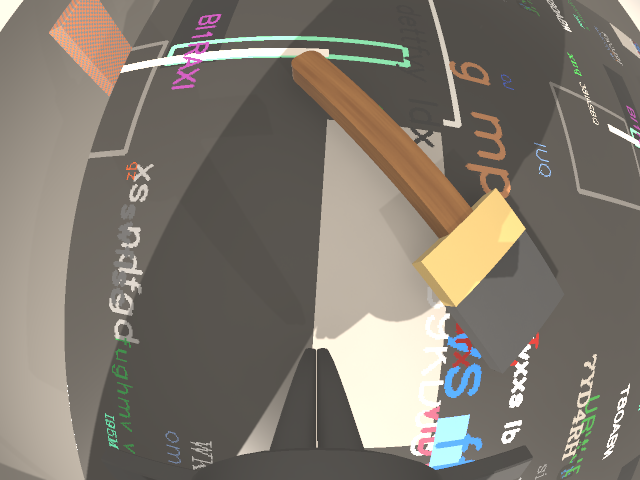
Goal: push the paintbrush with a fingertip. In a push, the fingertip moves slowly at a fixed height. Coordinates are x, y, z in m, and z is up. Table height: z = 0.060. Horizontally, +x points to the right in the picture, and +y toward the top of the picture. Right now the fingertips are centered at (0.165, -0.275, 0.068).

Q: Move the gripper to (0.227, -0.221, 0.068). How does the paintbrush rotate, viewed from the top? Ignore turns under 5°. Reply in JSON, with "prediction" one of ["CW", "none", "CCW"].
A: {"prediction": "none"}

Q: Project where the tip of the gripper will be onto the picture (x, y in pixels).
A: (450, 226)
